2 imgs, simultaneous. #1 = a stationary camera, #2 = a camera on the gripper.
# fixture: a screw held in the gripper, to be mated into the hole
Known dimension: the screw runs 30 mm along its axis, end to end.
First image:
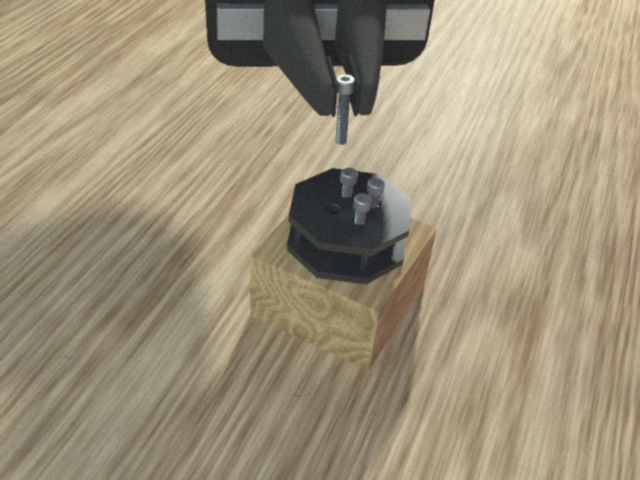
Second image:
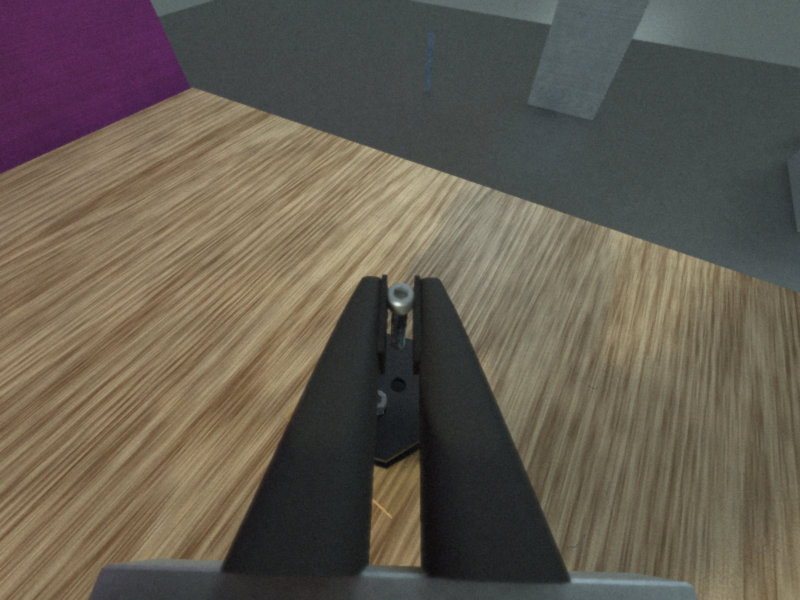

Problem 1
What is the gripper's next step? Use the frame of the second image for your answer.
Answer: It's lined up and straight, so guide it straight in.
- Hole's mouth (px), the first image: [333, 209]
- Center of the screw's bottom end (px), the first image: [341, 142]
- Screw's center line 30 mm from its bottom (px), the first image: [345, 79]
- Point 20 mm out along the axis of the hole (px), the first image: [336, 173]
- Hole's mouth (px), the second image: [397, 384]
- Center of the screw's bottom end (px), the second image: [397, 344]
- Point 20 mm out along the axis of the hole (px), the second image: [398, 365]
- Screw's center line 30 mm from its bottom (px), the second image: [400, 293]
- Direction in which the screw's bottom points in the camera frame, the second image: [-0.03, 0.55, 0.83]
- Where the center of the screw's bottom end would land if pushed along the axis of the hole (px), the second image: [397, 384]
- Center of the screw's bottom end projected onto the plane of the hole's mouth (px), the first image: [334, 209]
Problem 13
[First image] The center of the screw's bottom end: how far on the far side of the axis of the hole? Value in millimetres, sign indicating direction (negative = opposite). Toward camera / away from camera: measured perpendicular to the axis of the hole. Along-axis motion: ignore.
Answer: 0
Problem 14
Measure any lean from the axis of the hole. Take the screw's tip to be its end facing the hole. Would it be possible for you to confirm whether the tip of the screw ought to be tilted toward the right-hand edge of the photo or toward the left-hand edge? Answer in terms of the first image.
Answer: It ought to be tilted toward the left-hand edge.
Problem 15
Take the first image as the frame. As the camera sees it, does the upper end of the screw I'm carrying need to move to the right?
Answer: Yes
